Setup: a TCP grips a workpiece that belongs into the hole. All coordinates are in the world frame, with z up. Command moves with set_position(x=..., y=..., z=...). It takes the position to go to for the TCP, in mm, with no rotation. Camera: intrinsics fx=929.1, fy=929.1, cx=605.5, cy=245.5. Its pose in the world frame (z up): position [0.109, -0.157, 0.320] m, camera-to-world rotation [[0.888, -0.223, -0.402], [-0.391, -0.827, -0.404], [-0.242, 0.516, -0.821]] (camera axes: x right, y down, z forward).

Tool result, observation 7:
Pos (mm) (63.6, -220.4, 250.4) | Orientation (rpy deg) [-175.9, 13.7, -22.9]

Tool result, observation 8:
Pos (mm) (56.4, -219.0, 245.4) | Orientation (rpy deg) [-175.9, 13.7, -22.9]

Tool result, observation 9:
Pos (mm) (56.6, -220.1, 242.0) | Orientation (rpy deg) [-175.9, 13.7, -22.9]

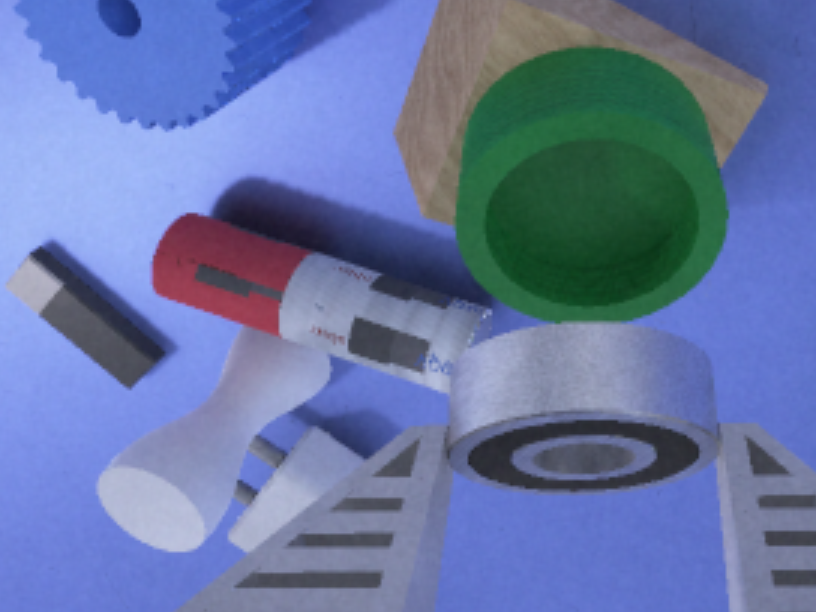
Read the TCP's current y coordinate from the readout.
-220.1 mm
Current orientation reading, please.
[-175.9, 13.7, -22.9]
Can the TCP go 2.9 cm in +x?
set_position(x=85.6, y=-220.1, z=242.0)
